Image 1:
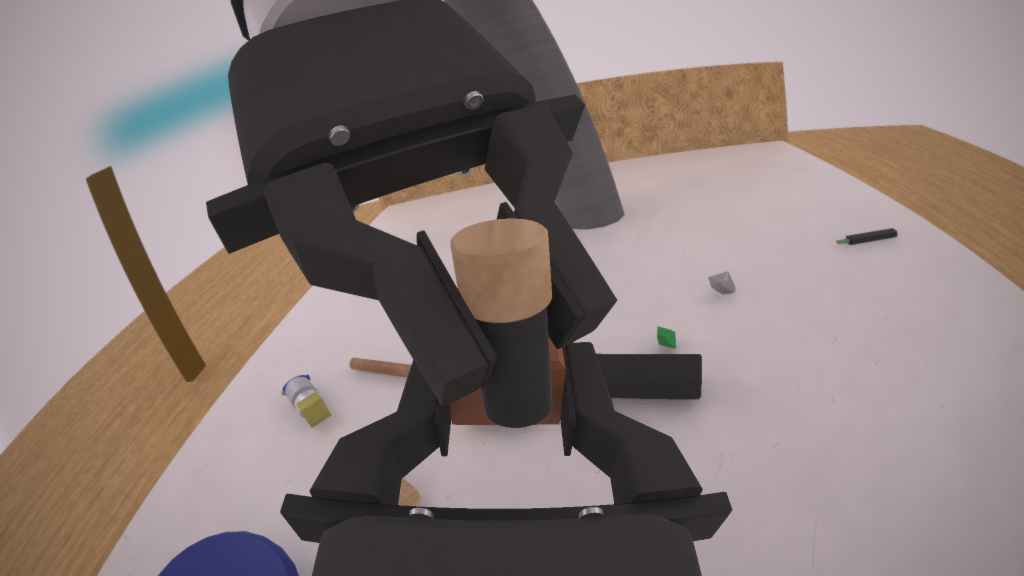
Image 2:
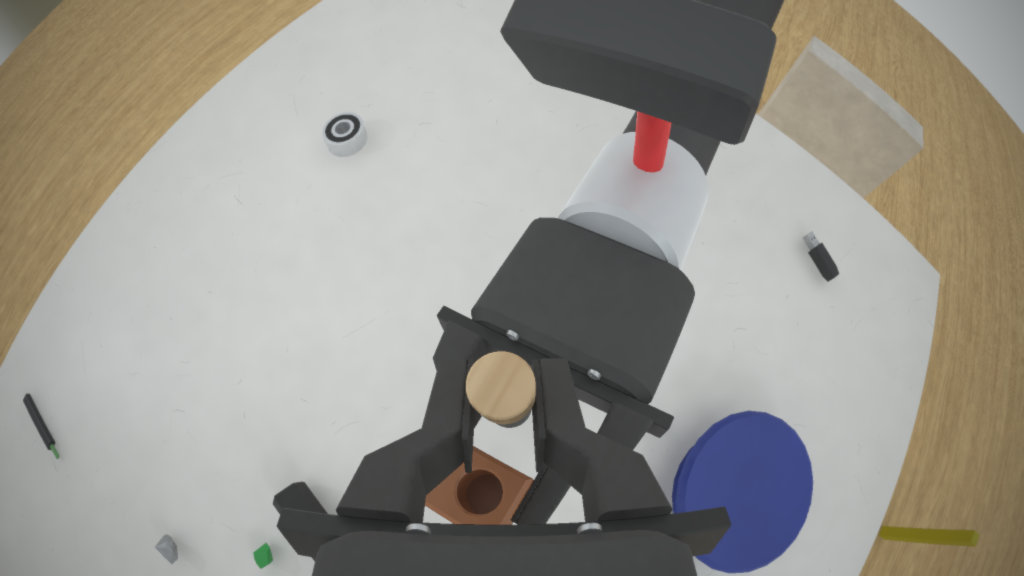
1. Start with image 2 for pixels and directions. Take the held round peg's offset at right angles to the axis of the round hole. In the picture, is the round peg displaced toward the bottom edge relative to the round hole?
No
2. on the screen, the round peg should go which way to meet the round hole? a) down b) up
a
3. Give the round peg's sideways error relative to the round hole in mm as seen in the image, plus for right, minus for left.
+10.5 mm
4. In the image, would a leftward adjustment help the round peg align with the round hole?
Yes
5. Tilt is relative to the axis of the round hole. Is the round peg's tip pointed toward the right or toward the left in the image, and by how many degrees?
Toward the left, 2°
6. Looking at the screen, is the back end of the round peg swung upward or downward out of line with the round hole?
downward
